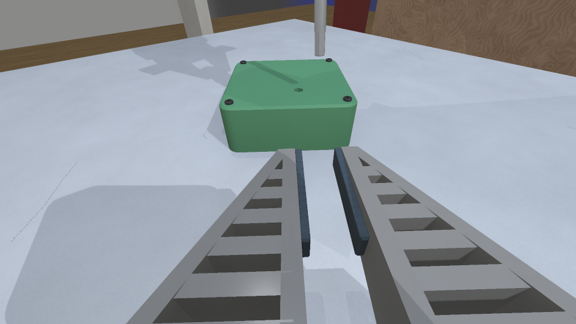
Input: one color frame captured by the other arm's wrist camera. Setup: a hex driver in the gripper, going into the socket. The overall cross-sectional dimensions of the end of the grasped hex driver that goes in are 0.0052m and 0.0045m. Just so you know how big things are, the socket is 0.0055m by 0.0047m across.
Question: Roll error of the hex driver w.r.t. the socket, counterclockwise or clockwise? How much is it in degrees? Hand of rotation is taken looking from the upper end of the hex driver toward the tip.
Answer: Can't tell exactly from this view: somewhere between 51.0° clockwise and 8.0° clockwise. A closer look or another angle would help.
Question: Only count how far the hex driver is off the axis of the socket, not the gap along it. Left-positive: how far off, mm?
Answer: -10.1 mm
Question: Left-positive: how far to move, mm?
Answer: 10.1 mm
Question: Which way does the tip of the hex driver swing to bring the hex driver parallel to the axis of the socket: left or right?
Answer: left
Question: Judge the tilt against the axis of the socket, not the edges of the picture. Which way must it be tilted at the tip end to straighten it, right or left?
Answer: left
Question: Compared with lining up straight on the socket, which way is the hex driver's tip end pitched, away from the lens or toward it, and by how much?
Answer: Toward the lens, 6.5°
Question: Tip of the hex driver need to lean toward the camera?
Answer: No
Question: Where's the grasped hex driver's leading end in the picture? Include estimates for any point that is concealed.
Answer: (319, 55)
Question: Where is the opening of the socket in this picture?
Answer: (298, 89)
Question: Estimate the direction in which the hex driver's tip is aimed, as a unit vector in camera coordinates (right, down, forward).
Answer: [0.06, 0.82, 0.57]
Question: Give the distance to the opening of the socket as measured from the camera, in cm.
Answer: 13.3 cm
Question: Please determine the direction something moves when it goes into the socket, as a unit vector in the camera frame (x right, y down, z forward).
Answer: [0.02, 0.75, 0.66]
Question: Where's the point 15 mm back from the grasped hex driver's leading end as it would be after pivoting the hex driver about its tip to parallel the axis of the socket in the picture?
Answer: (322, 19)
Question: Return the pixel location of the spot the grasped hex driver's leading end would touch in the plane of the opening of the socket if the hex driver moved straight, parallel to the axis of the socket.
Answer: (317, 92)
